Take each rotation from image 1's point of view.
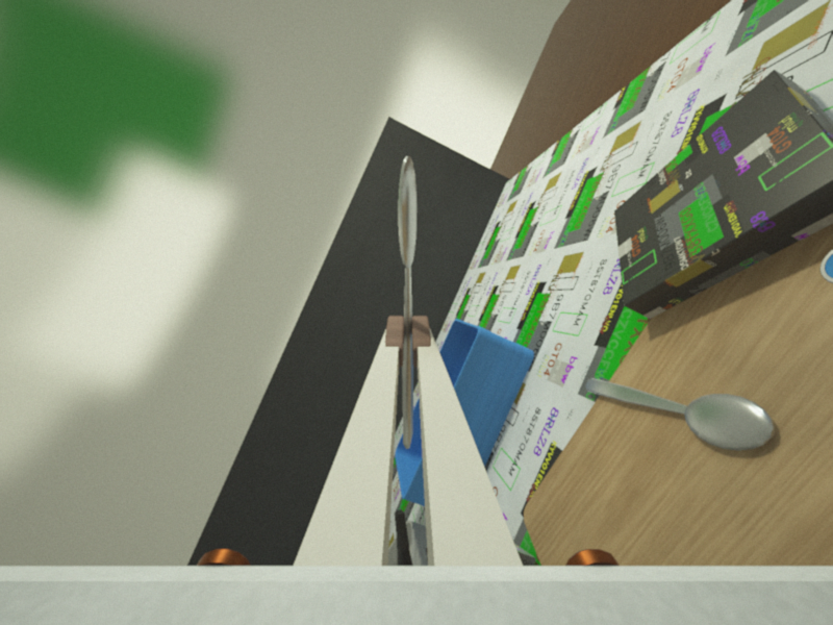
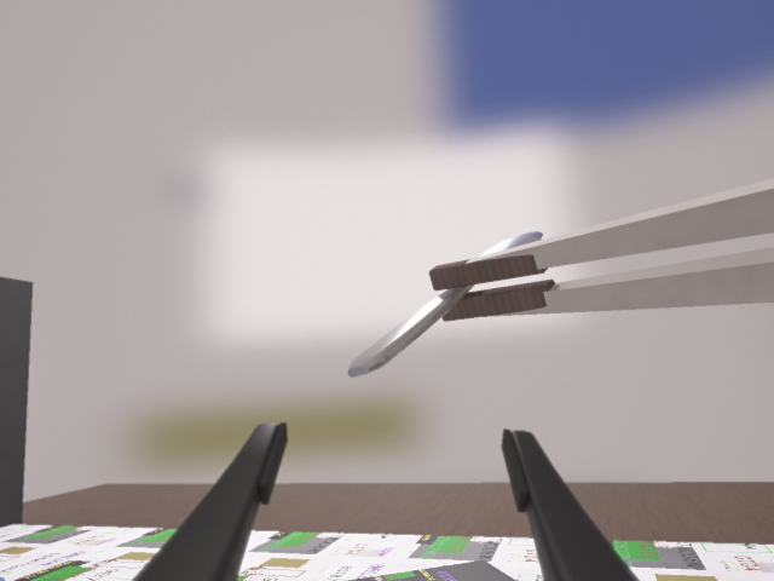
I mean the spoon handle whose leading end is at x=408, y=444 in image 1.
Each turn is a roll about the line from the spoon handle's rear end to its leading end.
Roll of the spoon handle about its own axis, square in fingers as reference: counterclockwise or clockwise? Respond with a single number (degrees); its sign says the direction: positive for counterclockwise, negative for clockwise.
-9
